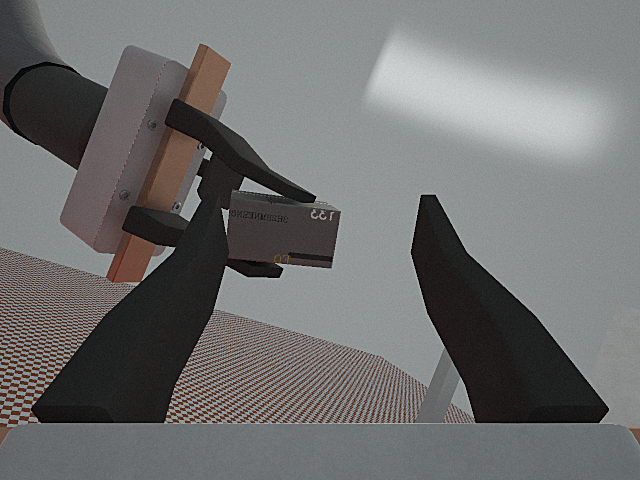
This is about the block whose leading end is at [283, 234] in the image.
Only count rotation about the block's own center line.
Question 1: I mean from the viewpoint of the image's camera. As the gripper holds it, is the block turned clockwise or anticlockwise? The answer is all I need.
anticlockwise
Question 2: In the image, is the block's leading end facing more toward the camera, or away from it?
toward
